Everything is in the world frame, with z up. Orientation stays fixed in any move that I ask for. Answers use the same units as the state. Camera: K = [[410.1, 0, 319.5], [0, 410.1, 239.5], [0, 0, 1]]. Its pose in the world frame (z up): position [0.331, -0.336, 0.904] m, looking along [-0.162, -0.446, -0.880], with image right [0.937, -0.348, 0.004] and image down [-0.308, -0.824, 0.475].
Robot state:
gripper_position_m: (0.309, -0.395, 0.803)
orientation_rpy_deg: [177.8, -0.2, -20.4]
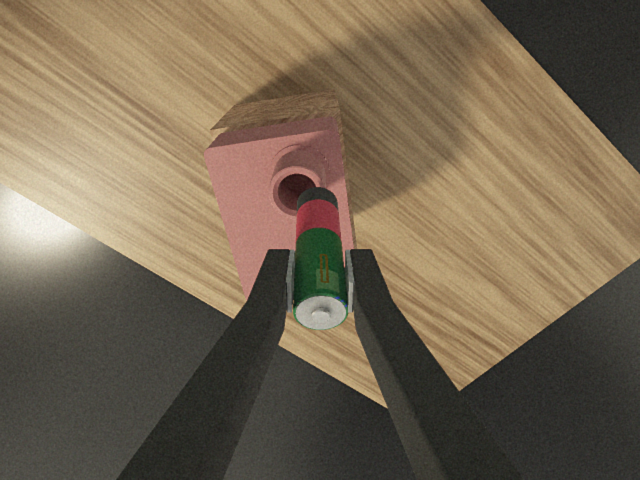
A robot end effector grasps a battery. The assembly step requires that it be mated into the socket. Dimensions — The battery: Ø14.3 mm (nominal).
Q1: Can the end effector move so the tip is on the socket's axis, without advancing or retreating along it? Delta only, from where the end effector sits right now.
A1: (-0.007, 0.003, 0.000)
